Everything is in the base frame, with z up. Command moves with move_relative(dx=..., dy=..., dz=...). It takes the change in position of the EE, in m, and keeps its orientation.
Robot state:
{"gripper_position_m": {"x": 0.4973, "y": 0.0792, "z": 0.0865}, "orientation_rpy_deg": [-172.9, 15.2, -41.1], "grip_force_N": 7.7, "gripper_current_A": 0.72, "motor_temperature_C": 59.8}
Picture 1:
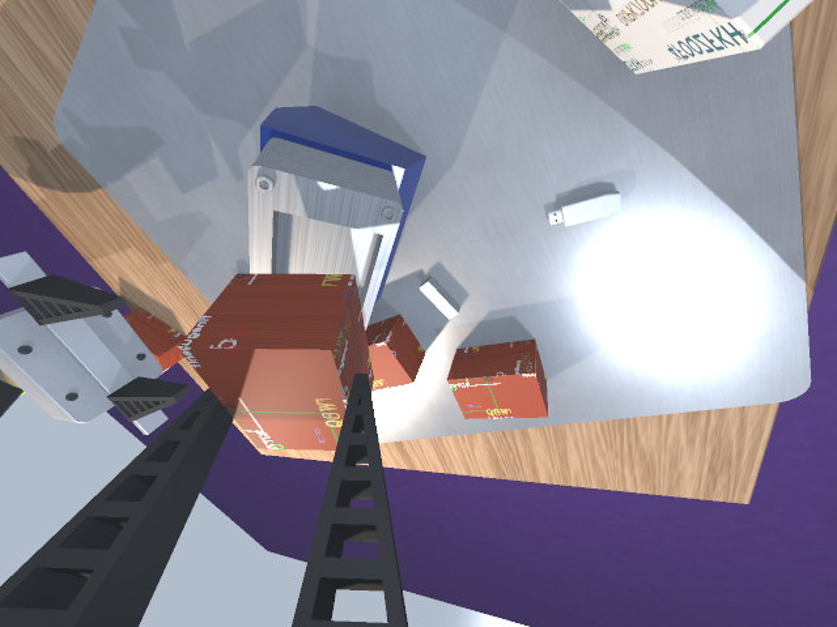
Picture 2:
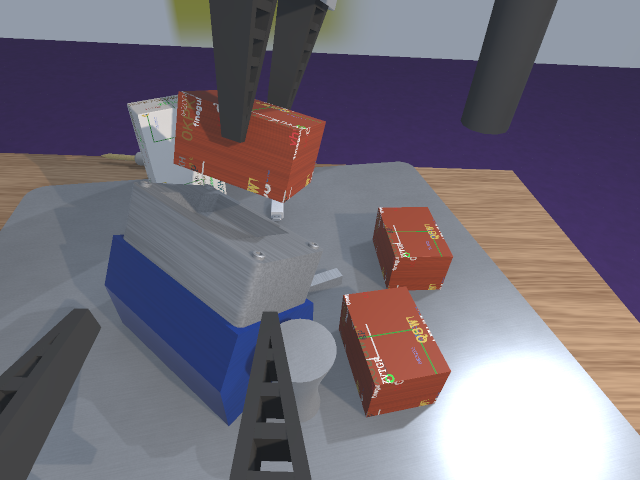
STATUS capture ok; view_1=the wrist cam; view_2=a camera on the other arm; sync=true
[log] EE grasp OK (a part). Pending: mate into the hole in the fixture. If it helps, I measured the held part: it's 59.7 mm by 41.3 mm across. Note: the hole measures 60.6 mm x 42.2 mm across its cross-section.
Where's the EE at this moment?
{"x": 0.4973, "y": 0.0792, "z": 0.0865}
